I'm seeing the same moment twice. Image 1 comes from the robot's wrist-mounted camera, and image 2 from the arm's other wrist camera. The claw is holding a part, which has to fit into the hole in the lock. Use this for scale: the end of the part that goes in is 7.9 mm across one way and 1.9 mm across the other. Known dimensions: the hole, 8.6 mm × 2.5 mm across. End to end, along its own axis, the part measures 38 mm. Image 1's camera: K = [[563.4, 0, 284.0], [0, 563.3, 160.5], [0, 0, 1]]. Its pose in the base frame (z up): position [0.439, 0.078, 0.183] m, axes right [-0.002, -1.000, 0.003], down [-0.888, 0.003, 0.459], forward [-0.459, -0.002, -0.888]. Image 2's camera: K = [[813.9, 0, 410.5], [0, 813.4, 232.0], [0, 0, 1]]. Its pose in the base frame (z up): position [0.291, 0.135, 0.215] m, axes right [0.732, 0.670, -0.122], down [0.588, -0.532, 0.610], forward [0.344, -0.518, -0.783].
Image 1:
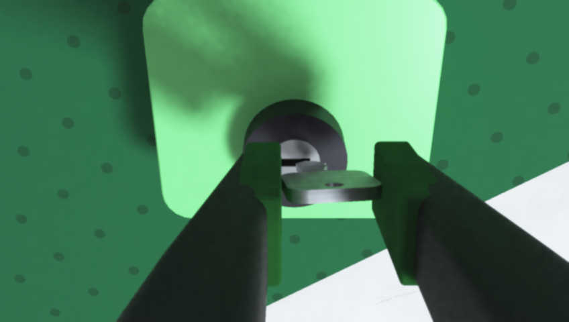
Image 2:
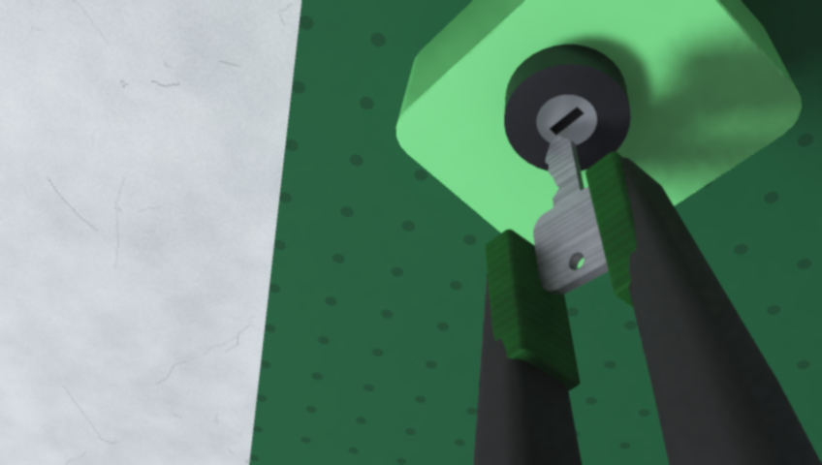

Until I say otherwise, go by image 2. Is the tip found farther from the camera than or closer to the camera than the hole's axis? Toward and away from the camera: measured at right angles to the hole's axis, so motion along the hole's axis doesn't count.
Farther
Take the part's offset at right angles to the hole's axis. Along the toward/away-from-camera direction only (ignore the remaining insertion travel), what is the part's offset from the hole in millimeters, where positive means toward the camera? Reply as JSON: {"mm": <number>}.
{"mm": -3.2}
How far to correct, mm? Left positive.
-2.3 mm
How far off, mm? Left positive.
2.3 mm
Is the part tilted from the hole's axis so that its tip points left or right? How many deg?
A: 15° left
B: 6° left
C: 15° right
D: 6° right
B
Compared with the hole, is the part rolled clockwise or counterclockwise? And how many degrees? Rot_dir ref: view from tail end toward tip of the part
0°
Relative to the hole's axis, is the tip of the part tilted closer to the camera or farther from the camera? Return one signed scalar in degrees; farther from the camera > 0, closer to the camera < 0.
-18
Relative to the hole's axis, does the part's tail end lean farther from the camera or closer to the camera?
Farther
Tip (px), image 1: (309, 164)
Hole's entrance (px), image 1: (294, 162)
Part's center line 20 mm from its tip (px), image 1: (322, 178)
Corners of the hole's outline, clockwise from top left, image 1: (279, 158), (310, 158), (310, 166), (279, 166)
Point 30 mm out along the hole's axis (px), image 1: (297, 223)
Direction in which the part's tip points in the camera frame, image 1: [-0.11, -0.16, 0.98]
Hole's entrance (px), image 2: (566, 121)
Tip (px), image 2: (557, 140)
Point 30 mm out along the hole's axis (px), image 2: (570, 194)
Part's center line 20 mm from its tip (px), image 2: (570, 208)
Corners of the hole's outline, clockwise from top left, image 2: (548, 128), (577, 106), (584, 113), (556, 135)
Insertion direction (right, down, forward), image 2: [0.12, -0.61, 0.78]
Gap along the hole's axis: 3.1 mm
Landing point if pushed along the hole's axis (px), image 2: (557, 133)
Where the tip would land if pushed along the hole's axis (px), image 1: (308, 159)
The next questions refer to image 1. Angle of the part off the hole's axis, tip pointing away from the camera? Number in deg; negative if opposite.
18
